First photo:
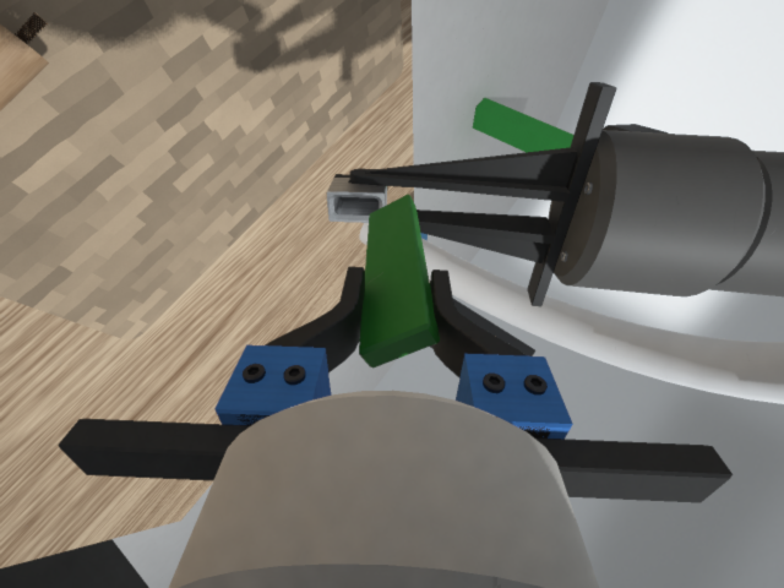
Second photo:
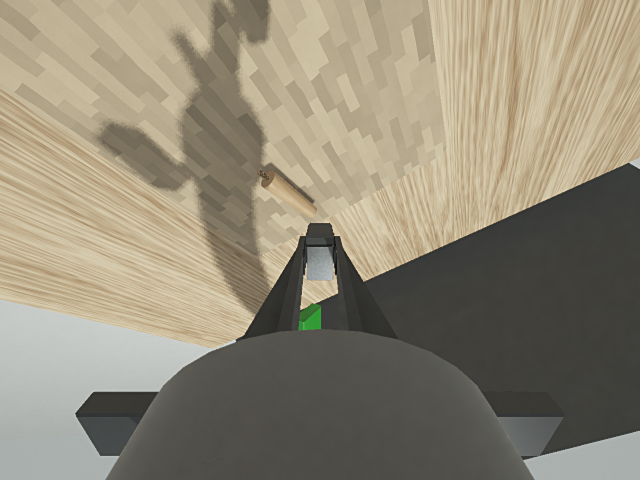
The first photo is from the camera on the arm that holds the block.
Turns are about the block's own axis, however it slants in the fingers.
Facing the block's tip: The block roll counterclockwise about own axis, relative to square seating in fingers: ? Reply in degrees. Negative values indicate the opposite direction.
-30
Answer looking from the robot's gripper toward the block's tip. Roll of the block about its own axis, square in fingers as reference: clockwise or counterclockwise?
Counterclockwise
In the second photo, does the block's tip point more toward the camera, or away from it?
Toward
